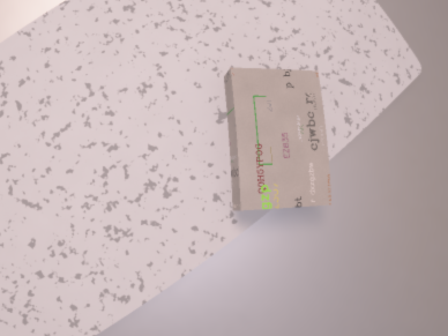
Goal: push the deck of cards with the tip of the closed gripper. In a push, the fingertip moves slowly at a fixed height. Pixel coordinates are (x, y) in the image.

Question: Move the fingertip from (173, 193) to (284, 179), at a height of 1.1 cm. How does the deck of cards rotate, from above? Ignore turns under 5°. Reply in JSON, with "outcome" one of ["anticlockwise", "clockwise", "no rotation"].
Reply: {"outcome": "anticlockwise"}
